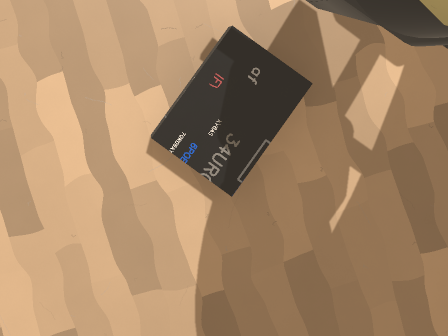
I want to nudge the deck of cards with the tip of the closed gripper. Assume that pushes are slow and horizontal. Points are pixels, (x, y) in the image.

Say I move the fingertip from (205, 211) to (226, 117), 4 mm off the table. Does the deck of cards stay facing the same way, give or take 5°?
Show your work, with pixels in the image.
In the image, it goes mostly up.
The center of mass is at (230, 109).
The push's line passes through the center of mass.
Pushing up, through the center of mass, slides it with almost no turn.
Answer: Yes.
